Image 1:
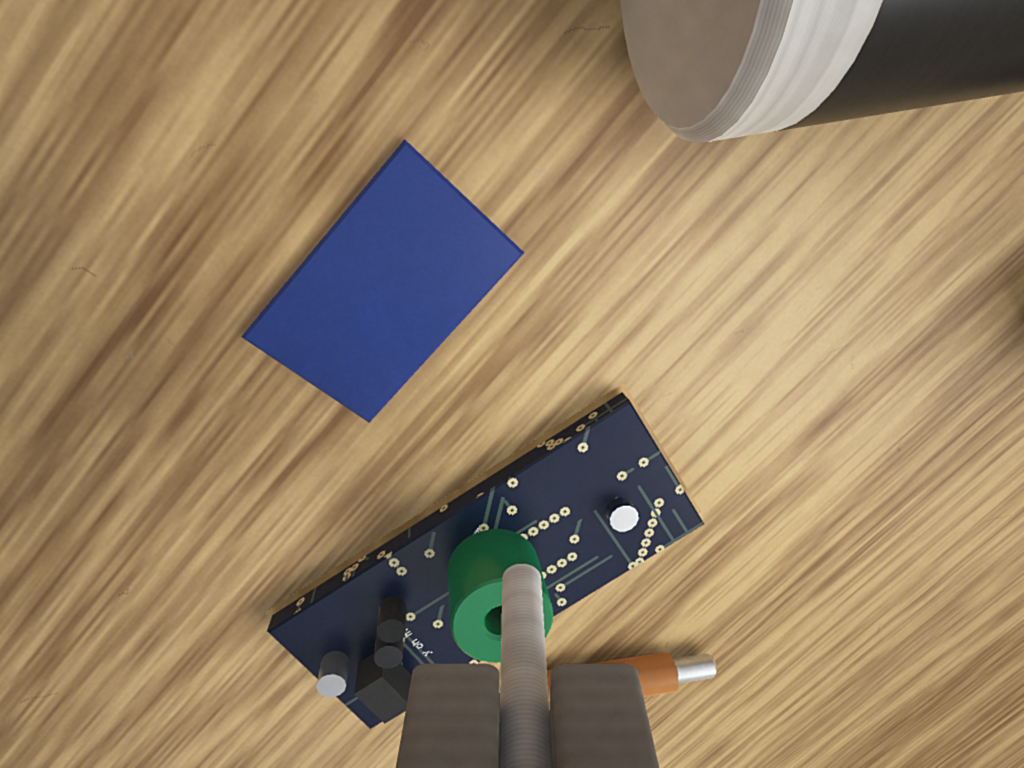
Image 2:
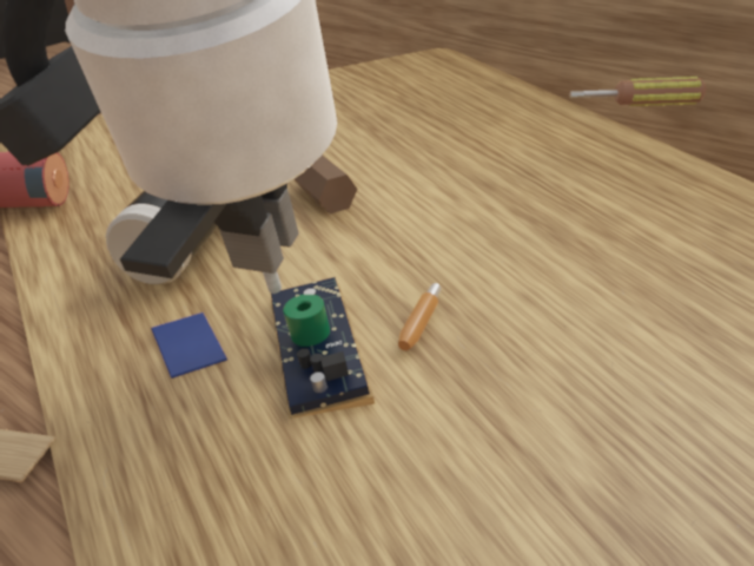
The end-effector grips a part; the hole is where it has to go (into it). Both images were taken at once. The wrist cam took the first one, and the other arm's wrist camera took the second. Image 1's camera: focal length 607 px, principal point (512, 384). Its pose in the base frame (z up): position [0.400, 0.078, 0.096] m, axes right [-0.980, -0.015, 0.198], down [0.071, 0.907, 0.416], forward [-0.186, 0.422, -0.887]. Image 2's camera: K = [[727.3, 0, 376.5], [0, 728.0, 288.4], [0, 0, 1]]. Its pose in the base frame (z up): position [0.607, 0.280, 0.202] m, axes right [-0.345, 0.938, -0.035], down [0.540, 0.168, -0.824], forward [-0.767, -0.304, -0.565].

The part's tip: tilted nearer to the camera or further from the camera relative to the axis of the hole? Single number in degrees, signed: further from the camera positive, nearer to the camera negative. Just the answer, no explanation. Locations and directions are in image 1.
-3
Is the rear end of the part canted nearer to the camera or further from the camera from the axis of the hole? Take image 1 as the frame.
further
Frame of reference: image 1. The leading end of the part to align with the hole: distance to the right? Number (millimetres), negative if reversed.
-4.4
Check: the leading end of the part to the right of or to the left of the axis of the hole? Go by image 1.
right
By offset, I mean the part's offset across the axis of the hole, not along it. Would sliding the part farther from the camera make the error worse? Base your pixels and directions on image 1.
No
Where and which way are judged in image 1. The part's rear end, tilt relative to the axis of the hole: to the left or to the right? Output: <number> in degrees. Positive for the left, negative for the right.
8
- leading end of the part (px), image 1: (521, 579)
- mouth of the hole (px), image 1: (502, 623)
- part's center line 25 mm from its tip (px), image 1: (524, 731)
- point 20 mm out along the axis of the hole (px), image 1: (520, 723)
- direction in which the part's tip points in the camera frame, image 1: [0.00, -0.41, 0.91]
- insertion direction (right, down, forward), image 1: [-0.14, -0.32, 0.94]
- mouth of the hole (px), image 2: (303, 305)
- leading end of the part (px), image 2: (274, 288)
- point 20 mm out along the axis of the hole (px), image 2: (292, 267)
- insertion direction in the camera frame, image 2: [0.15, 0.80, 0.58]
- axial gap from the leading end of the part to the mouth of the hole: 6.2 mm
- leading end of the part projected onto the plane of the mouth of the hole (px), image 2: (278, 299)
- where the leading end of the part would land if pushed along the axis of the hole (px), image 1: (516, 555)
